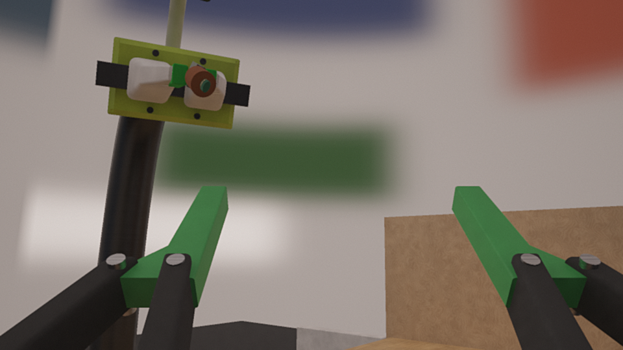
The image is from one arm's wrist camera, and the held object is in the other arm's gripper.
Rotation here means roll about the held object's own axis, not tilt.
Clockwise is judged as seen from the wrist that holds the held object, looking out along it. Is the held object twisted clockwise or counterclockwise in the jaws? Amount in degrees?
18° counterclockwise
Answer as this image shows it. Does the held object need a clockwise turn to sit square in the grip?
No
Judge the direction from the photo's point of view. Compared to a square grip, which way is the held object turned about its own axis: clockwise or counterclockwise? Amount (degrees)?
18° clockwise
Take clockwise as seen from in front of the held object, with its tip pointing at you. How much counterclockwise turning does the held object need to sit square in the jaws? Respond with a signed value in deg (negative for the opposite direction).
18
